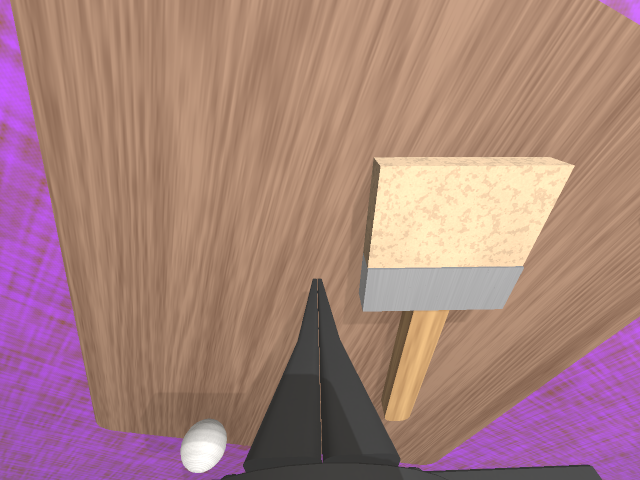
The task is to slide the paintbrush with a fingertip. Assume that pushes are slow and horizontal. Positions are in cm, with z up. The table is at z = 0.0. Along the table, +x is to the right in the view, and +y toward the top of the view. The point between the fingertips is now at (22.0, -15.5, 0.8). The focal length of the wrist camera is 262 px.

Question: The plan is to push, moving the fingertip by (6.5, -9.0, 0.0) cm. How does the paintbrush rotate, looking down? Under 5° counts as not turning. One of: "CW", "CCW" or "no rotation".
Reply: CCW

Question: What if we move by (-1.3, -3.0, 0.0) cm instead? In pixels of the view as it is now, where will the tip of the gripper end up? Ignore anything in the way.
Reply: (293, 331)
